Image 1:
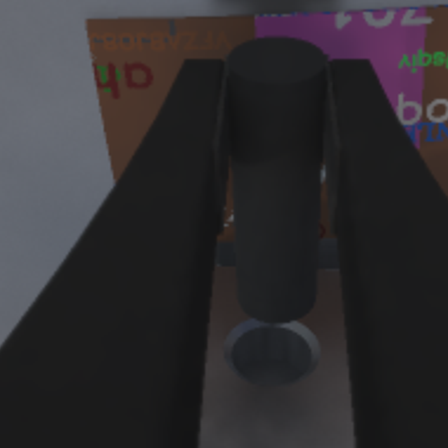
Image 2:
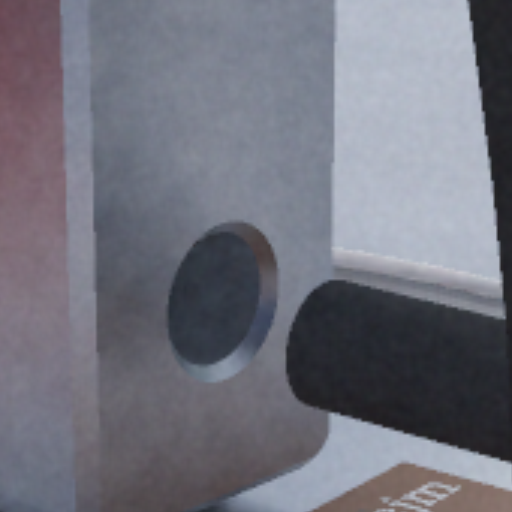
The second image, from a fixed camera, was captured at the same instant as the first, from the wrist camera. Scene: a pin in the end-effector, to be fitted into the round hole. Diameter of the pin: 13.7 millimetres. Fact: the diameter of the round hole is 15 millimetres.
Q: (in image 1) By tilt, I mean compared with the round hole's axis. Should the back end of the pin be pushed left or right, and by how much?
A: Right, 3°

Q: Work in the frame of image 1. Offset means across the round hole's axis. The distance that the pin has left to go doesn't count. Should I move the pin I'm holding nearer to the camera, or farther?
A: I should move it nearer.
